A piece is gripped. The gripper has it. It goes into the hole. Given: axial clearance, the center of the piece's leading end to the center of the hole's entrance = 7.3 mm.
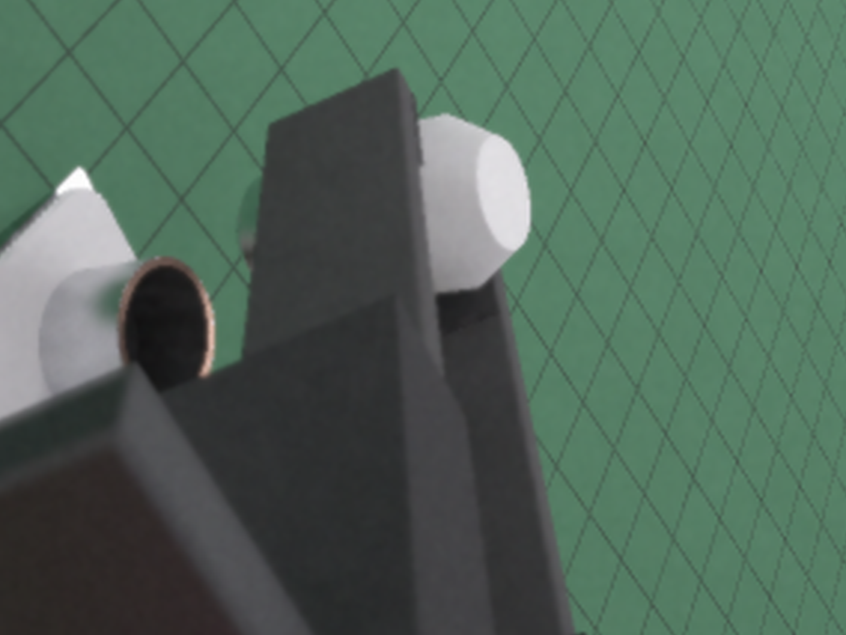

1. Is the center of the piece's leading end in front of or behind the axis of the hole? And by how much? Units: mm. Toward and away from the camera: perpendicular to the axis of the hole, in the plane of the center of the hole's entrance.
behind, 15.0 mm
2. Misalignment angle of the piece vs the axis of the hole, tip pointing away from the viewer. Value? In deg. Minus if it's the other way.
0.0
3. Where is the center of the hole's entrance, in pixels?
(167, 331)
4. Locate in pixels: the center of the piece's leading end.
(261, 235)
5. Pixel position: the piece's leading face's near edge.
(236, 237)
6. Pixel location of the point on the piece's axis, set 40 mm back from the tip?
(492, 194)
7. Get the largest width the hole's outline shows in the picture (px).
135 px
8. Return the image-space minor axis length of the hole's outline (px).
85 px
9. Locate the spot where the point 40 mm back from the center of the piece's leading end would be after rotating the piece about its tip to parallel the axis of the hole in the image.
(492, 194)
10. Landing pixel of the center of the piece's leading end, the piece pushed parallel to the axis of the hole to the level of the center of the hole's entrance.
(223, 241)
